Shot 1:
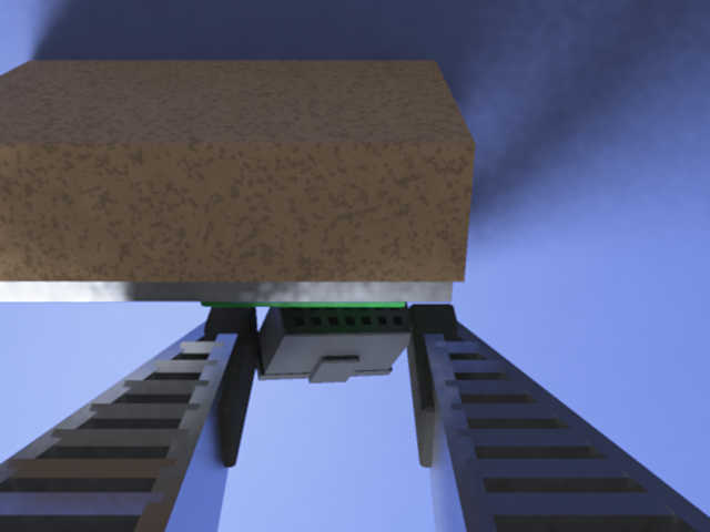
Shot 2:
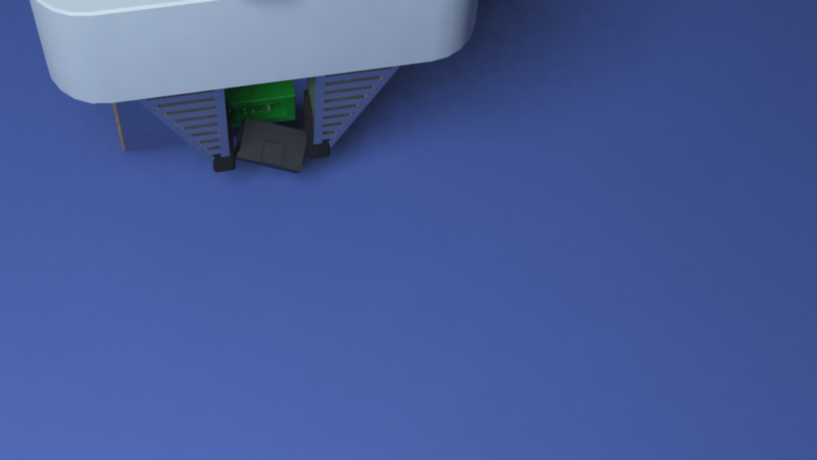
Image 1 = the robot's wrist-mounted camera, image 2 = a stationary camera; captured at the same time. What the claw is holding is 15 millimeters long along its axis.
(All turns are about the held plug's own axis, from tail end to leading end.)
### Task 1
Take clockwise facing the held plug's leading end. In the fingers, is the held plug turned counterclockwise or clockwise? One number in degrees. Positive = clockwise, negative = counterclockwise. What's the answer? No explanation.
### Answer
-13

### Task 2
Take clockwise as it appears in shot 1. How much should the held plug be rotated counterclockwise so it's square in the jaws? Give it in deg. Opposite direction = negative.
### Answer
-13

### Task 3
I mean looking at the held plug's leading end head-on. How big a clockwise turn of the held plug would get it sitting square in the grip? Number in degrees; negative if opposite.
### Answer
13

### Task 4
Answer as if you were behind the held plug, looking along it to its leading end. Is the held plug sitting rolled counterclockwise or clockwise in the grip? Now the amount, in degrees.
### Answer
Clockwise, 13 deg
